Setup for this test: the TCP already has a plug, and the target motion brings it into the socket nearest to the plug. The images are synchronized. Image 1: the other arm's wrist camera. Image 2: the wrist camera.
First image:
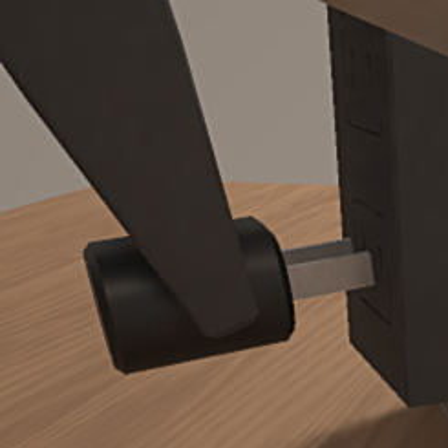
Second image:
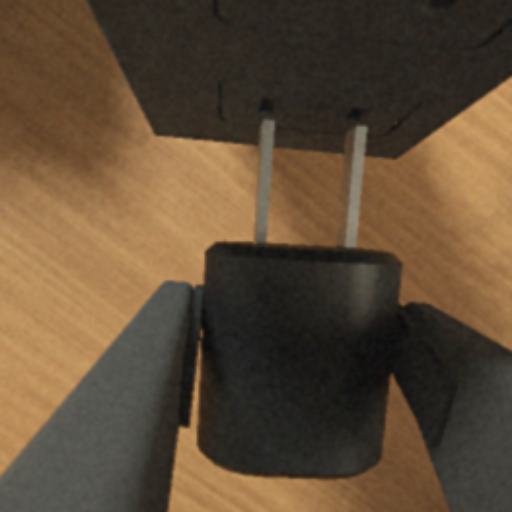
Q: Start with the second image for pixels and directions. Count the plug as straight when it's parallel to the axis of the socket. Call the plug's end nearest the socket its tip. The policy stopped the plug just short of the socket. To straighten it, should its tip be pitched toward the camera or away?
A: Its tip should be pitched away from the camera.

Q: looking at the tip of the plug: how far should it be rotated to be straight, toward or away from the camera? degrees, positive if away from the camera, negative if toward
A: +6°
